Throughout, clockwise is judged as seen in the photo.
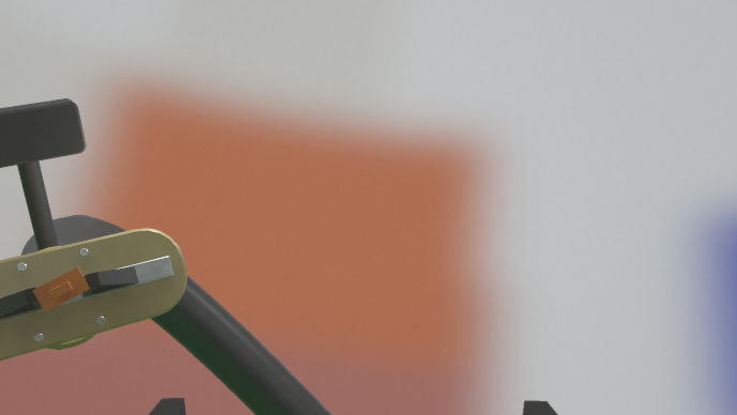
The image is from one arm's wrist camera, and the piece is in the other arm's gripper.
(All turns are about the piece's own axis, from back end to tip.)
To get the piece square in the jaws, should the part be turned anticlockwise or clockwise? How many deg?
Clockwise, 15 degrees
